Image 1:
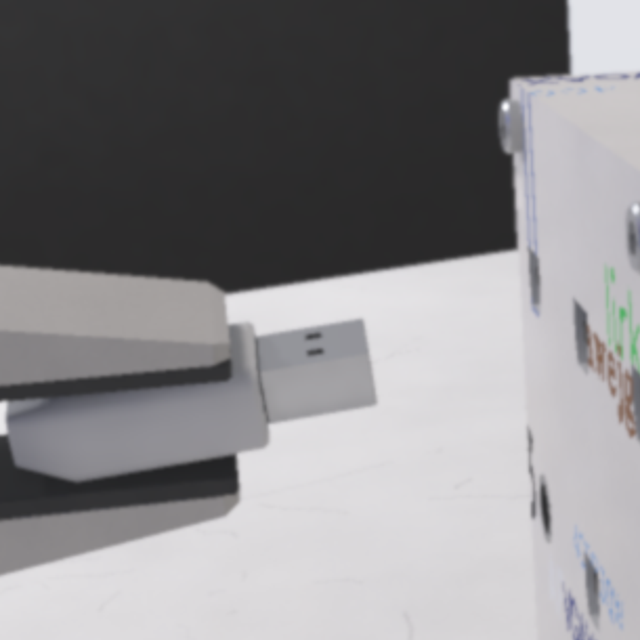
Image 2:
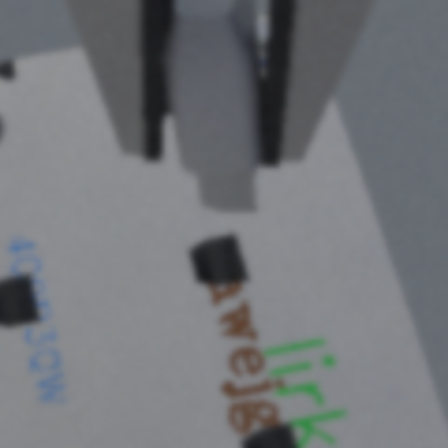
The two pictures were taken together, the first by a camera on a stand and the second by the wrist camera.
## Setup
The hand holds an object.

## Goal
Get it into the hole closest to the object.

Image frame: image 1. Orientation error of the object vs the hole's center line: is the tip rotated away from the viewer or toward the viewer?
Toward

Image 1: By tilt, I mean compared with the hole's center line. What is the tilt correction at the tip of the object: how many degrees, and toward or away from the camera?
4.0° away from the camera

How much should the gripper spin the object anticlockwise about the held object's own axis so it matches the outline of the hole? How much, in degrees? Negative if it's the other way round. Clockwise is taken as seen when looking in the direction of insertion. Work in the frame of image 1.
15.4

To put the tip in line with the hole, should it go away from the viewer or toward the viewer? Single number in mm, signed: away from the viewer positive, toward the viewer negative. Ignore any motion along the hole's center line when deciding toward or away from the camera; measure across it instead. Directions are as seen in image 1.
4

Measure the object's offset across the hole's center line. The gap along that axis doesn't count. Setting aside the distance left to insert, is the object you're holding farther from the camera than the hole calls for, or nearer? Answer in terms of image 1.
Nearer

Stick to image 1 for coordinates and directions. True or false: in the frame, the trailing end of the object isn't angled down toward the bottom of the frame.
False

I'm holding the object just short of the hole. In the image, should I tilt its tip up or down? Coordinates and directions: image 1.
Down
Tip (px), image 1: (371, 364)
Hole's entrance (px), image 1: (581, 337)
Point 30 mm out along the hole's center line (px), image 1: (316, 361)
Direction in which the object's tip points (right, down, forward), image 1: [0.98, -0.16, 0.14]
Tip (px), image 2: (229, 188)
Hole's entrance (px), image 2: (217, 261)
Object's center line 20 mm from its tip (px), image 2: (217, 92)
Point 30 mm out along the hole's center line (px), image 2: (223, 140)
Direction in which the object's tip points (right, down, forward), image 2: [0.11, 0.53, 0.84]
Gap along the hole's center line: 24 mm
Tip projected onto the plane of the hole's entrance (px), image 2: (224, 282)
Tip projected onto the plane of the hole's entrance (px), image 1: (587, 344)

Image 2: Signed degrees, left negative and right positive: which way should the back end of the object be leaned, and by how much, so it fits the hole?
+6.0°

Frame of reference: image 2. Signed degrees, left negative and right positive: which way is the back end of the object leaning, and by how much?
-6.0°
